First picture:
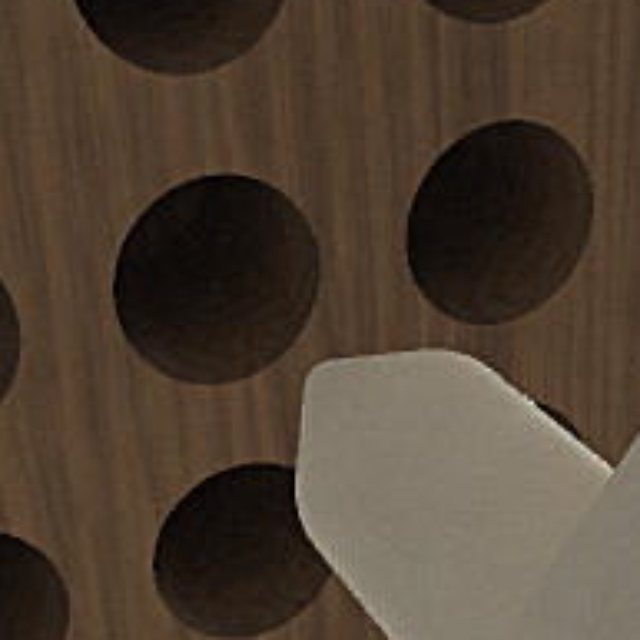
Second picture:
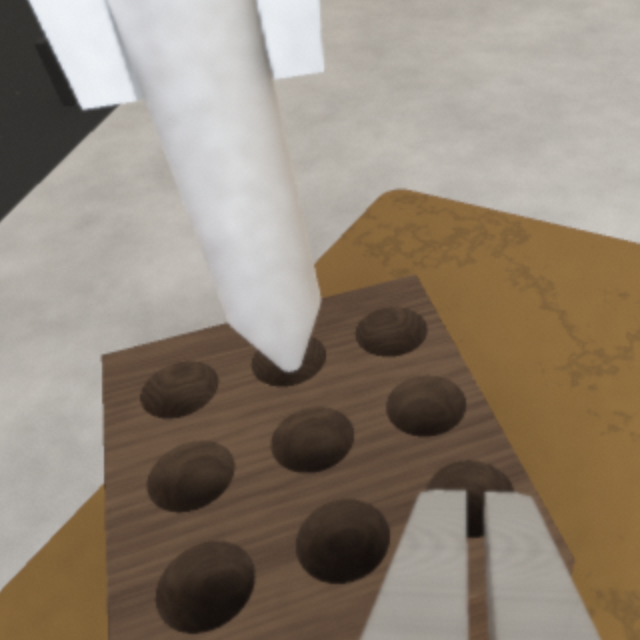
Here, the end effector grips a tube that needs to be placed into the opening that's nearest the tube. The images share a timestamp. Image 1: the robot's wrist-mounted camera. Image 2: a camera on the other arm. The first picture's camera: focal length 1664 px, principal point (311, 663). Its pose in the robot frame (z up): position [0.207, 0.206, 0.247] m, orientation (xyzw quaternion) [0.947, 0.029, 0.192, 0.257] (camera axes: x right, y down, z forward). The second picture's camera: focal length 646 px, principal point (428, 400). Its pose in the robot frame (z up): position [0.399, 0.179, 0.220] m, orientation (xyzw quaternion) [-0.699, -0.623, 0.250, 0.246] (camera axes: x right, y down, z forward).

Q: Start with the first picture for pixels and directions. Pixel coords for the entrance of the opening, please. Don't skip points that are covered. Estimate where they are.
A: (218, 283)
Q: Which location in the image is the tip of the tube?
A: (330, 386)
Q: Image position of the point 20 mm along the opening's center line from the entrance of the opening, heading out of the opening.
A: (274, 341)
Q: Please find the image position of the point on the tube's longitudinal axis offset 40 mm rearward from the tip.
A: (504, 561)
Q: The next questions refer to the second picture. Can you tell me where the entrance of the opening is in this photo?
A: (312, 438)
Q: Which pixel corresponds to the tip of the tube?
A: (290, 363)
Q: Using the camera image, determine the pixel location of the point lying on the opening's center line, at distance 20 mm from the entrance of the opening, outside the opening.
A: (300, 395)
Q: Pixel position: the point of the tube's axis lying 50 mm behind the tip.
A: (241, 197)
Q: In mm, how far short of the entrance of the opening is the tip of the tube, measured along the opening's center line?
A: 34.2 mm
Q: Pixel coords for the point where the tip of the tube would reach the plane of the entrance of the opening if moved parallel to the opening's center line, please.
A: (313, 441)
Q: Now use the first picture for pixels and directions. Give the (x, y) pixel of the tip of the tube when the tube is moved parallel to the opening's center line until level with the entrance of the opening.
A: (227, 281)
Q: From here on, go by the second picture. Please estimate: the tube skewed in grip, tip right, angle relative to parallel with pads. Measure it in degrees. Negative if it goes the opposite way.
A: 0
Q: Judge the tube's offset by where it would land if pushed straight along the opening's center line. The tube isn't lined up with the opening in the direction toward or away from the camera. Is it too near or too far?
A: Too near
